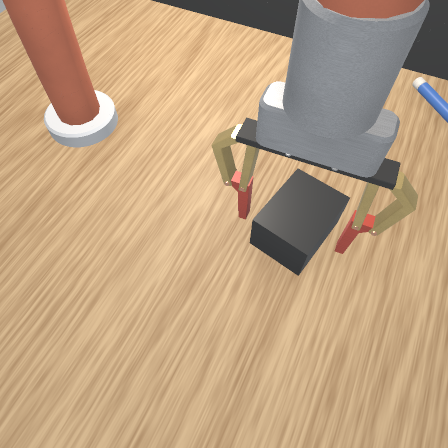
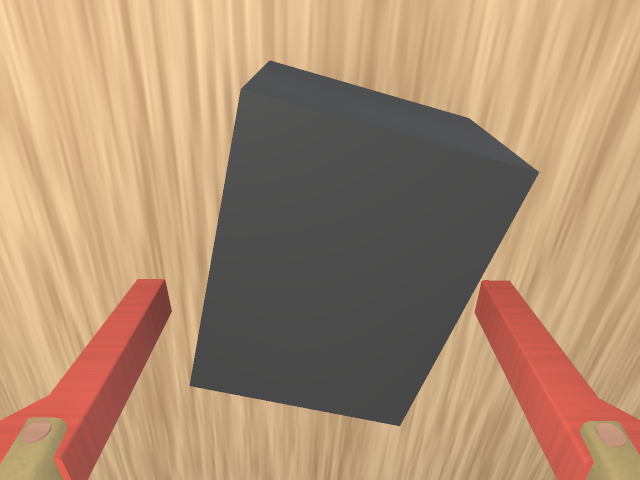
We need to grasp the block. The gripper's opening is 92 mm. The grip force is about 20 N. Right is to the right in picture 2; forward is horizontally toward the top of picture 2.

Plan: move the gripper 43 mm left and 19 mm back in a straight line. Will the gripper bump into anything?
Yes.
